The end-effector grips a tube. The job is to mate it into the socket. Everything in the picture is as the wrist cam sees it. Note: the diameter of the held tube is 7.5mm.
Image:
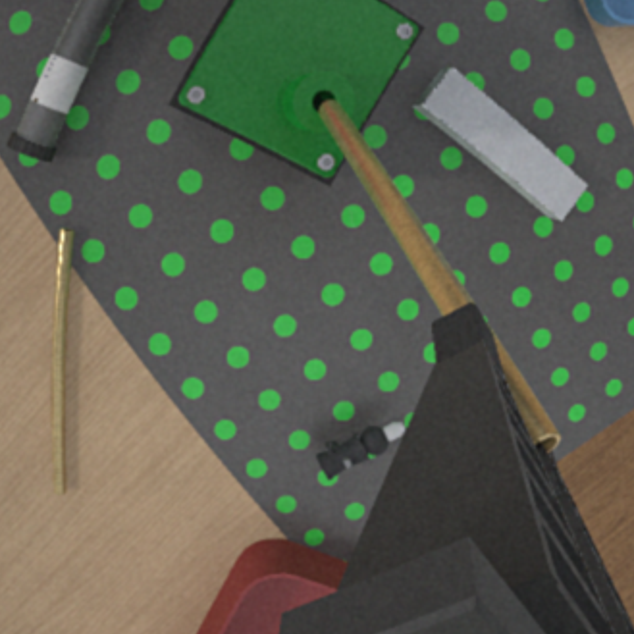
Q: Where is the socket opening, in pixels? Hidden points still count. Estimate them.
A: [324, 101]
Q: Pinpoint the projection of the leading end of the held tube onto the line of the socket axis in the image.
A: [331, 101]
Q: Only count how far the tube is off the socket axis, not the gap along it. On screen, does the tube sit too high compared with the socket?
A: No
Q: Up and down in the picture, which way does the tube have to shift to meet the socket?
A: Up
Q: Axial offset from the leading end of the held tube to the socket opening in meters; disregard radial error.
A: Can't tell exactly when looking along the axis: about 0.0000 to 0.0220 m. A look from the side would help.
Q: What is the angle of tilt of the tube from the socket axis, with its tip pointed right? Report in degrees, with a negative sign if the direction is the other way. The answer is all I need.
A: -3
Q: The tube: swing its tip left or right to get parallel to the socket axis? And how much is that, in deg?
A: 3 degrees right
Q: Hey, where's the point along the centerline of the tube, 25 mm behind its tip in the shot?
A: [352, 145]
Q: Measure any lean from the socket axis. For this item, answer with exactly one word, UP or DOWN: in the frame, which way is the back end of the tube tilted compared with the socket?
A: DOWN
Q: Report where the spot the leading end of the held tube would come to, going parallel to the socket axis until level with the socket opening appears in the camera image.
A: [323, 109]
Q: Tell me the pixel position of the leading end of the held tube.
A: [330, 110]
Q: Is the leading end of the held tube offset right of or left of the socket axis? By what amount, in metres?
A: 0.0006 m left
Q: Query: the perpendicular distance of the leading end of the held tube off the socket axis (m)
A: 0.0028
